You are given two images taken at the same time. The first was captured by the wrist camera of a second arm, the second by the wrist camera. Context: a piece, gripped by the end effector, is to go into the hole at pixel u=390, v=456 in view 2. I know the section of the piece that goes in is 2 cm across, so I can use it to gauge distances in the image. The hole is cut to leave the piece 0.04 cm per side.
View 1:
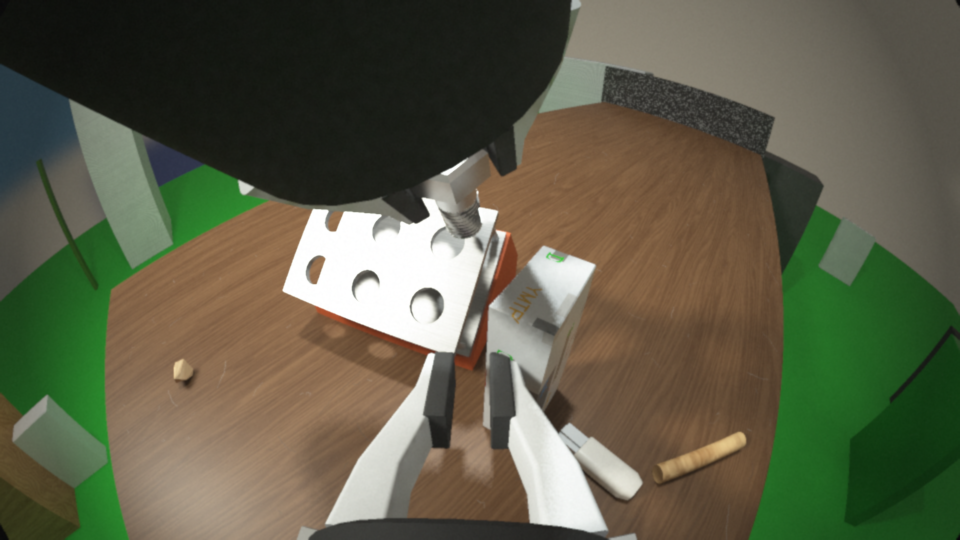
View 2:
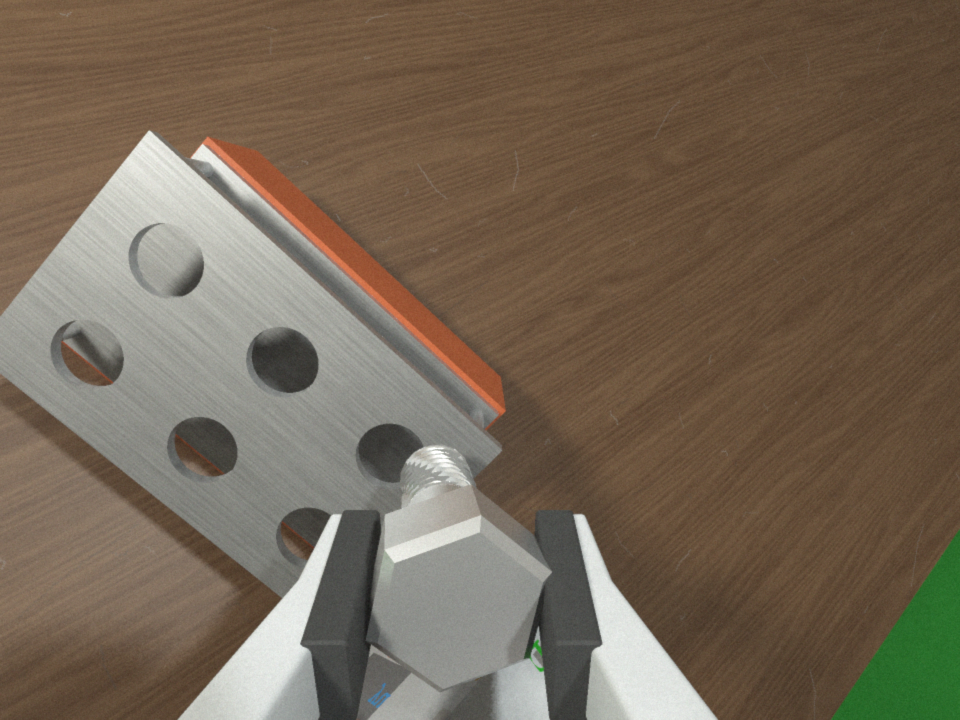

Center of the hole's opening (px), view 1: (447, 242)
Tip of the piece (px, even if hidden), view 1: (464, 223)
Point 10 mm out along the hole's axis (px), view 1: (441, 236)
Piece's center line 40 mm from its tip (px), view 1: (451, 179)
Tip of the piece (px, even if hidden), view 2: (435, 477)
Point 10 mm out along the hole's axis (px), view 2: (385, 470)
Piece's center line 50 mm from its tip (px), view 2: (453, 571)
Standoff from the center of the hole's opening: 13 mm
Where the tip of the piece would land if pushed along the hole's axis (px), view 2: (438, 460)
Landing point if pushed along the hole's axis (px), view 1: (470, 231)
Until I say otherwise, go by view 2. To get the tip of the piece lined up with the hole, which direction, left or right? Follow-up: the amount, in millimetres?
Left, 14 mm
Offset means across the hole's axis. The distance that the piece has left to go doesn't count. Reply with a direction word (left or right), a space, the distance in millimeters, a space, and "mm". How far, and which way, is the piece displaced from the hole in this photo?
right 14 mm
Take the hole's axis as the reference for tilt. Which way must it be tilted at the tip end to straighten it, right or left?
right
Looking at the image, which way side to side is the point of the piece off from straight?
Left
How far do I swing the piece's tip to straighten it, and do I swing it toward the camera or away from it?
3°, toward the camera
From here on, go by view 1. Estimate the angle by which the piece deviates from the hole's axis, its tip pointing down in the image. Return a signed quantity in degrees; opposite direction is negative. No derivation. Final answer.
+5
